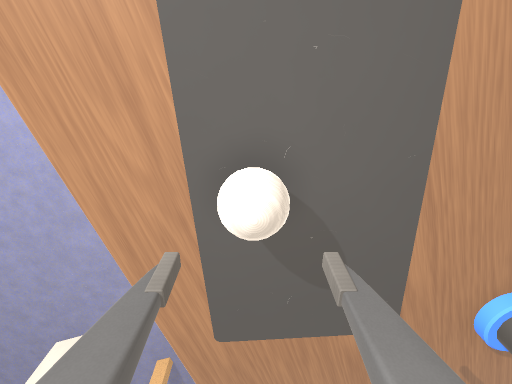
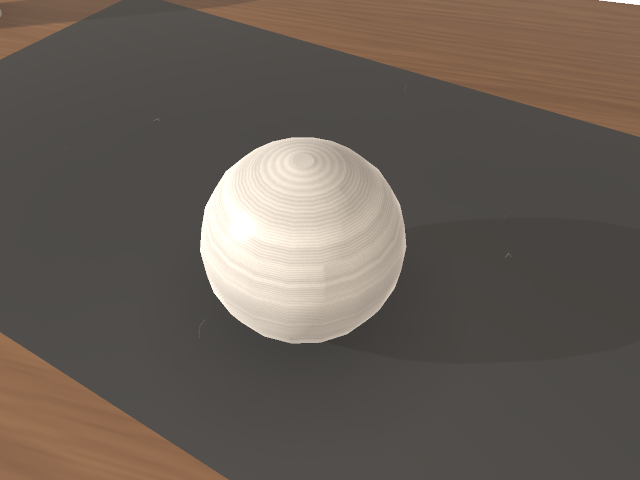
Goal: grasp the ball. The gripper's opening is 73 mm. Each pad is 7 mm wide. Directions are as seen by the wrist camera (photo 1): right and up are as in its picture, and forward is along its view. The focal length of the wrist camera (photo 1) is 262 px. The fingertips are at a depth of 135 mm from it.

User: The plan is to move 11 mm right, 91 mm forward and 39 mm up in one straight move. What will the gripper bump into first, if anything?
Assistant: Nothing

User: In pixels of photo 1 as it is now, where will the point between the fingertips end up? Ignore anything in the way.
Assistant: (265, 186)

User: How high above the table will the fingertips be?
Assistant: 57 mm
